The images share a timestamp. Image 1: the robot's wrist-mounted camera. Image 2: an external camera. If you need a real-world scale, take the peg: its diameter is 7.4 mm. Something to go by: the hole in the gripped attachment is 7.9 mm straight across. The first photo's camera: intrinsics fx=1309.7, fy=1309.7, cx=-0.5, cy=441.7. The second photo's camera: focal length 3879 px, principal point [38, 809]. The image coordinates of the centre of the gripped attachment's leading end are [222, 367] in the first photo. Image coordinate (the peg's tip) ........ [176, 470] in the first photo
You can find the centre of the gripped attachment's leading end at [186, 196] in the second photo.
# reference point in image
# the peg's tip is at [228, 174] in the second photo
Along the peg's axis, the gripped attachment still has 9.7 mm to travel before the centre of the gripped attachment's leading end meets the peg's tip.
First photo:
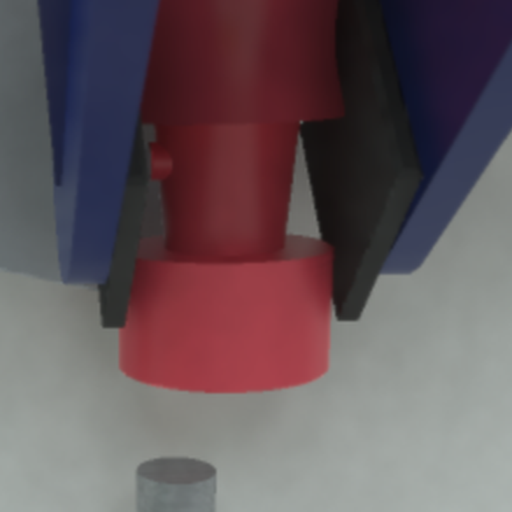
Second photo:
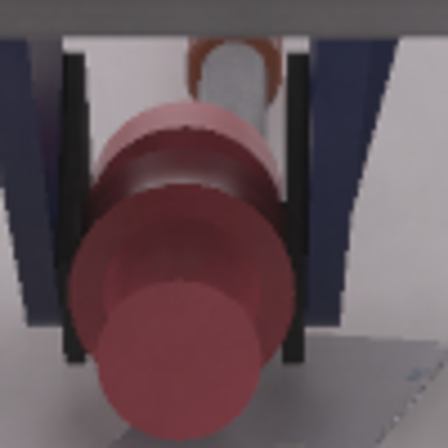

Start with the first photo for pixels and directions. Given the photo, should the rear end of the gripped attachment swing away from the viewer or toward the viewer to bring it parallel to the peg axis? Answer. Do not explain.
Toward
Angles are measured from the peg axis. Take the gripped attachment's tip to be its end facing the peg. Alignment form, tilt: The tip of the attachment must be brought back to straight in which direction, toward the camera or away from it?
The tip must be brought back 2° away from the camera.
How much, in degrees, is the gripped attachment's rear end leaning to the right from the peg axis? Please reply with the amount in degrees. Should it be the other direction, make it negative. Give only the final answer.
-1
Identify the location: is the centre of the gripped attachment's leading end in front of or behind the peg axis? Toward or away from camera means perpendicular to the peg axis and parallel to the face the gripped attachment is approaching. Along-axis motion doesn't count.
Behind
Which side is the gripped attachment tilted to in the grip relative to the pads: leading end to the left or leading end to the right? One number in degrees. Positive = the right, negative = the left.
1
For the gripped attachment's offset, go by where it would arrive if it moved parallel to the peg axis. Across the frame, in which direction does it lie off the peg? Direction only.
right
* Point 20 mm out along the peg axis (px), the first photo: [181, 256]
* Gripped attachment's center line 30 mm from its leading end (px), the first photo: [227, 19]
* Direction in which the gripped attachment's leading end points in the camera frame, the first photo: [0.03, 0.96, 0.29]
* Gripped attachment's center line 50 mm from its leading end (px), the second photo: [179, 338]
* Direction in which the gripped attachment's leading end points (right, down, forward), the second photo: [0.05, -0.39, 0.92]
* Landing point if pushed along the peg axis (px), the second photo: [188, 176]
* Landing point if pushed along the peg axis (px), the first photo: [219, 468]
